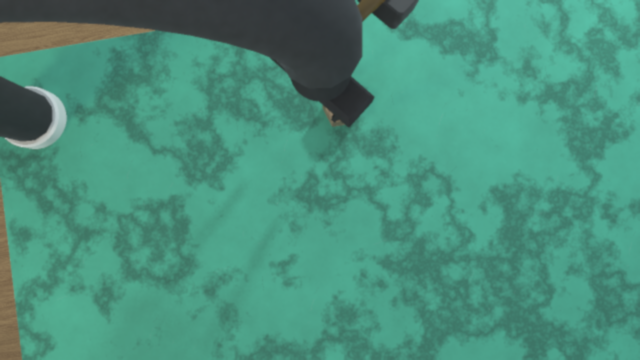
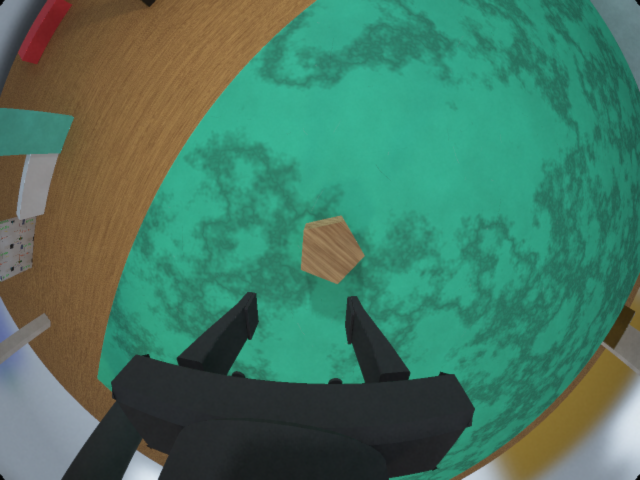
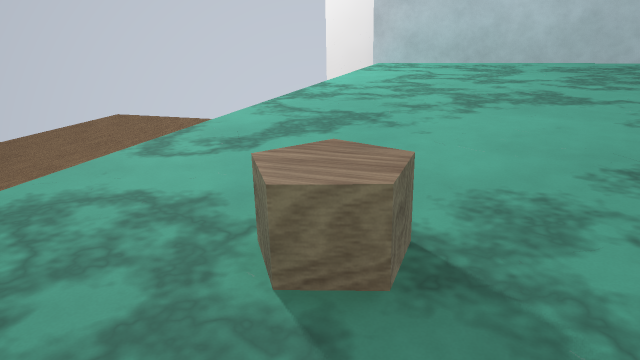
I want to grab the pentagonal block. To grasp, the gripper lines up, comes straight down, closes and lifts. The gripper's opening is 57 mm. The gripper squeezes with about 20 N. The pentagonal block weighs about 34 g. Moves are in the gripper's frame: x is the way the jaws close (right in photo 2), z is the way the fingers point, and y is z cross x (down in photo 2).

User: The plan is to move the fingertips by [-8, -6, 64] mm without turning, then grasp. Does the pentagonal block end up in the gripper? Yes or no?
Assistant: No
